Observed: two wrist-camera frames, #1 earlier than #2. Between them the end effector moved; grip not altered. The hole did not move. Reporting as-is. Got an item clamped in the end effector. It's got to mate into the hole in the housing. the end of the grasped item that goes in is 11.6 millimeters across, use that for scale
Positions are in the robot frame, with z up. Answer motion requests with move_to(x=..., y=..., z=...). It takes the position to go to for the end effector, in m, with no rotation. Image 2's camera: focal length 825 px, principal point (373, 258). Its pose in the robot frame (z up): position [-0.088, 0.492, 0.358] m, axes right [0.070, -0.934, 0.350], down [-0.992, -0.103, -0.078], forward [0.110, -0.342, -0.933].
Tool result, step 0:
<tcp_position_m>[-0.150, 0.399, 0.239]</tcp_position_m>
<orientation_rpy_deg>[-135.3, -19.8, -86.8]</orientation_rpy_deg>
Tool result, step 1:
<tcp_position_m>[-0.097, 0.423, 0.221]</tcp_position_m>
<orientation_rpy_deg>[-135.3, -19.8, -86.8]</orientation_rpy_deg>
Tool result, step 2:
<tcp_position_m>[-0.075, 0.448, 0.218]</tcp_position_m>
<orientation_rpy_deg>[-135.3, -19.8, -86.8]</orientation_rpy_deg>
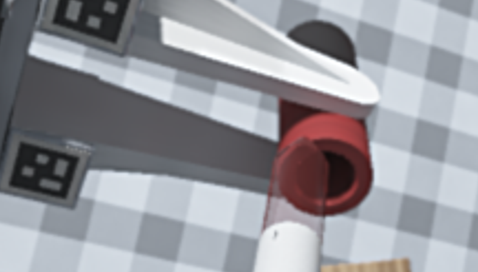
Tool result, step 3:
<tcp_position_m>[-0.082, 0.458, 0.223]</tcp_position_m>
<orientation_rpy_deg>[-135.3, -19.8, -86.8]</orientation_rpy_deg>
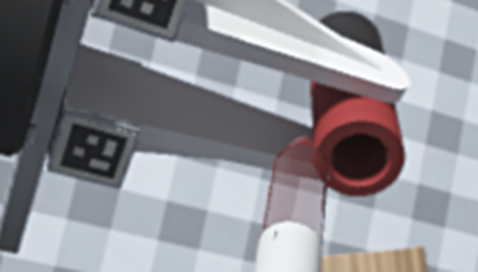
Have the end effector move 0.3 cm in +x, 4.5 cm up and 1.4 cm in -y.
move_to(x=-0.079, y=0.444, z=0.268)
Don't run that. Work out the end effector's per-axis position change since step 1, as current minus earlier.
[0.015, 0.035, 0.002]
